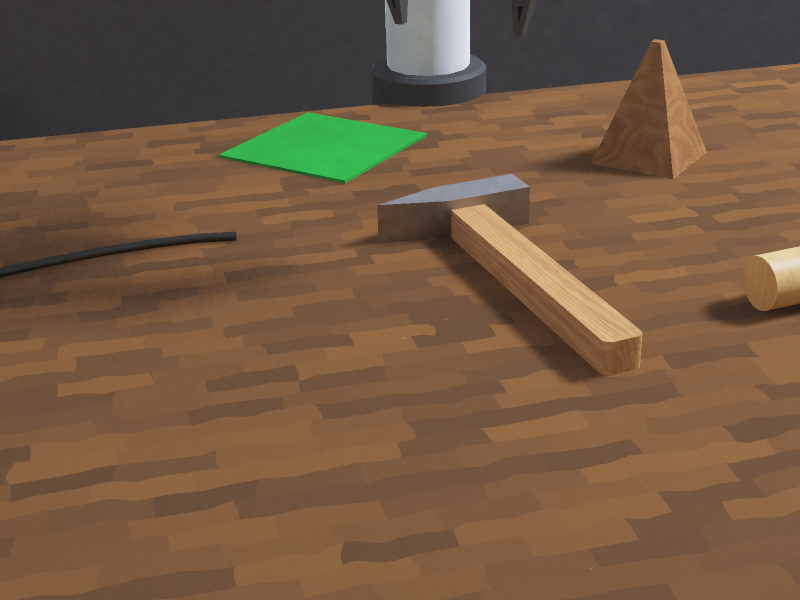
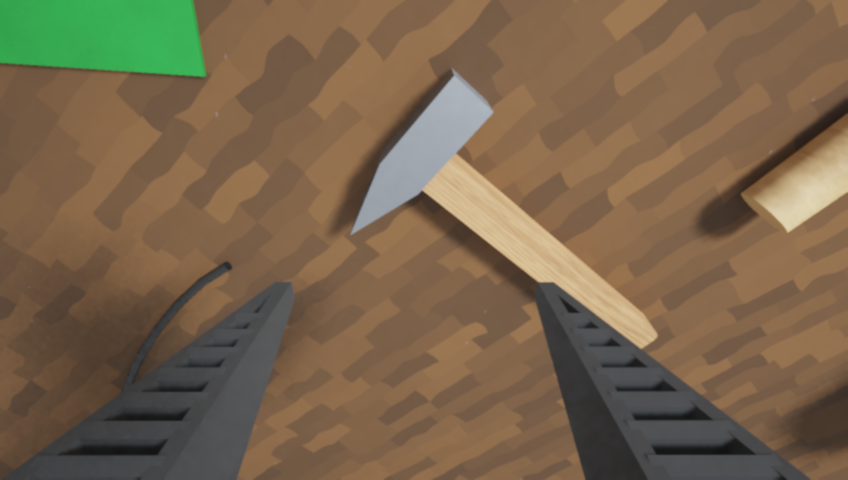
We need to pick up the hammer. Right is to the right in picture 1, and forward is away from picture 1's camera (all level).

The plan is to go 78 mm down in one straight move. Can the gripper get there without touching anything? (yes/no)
yes
